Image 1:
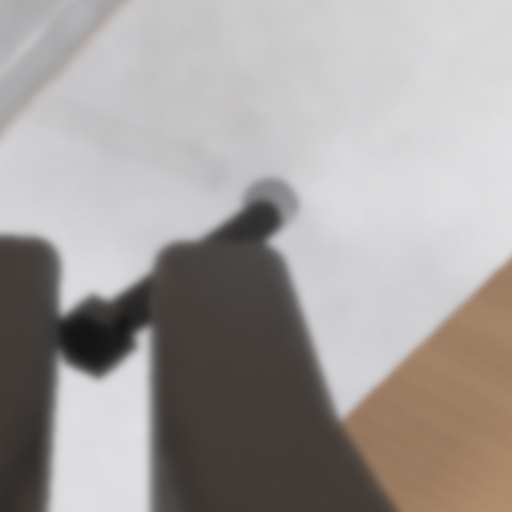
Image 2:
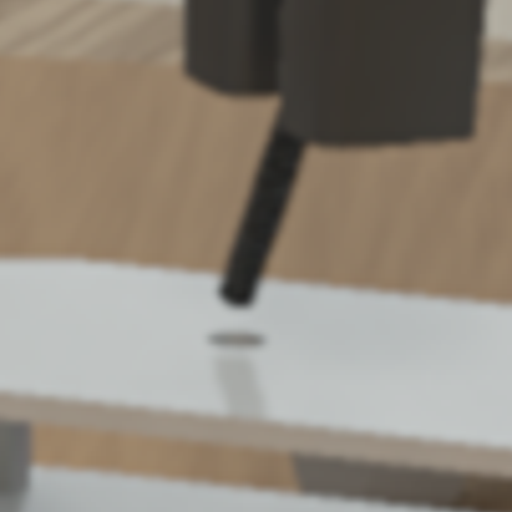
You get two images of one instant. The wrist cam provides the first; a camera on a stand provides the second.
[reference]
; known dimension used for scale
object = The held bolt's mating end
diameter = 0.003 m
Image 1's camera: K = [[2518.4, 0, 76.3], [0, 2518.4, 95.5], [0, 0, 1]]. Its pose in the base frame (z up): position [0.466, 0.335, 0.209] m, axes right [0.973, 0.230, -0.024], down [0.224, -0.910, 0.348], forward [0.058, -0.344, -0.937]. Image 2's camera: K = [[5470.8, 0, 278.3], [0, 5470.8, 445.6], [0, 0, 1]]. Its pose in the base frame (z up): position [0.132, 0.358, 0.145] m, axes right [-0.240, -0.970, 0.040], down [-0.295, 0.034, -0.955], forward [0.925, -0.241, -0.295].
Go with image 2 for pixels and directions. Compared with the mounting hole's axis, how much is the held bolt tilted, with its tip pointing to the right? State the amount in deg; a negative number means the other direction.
-12
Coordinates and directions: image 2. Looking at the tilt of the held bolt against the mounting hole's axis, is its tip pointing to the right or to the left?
left
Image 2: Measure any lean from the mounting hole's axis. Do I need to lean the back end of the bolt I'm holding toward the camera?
No.
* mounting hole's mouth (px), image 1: (270, 204)
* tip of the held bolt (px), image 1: (265, 217)
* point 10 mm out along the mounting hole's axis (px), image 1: (277, 260)
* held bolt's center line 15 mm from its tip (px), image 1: (164, 288)
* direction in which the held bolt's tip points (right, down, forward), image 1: [0.51, -0.28, 0.81]
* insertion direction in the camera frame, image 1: [0.02, -0.35, 0.94]
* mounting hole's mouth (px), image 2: (236, 340)
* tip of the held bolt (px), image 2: (235, 296)
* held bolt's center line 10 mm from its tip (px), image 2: (270, 193)
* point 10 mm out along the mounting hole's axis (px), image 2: (241, 203)
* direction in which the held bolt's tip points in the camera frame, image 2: [-0.24, 0.69, 0.68]
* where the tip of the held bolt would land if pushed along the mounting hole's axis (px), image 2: (234, 342)
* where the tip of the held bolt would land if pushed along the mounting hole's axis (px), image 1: (263, 199)
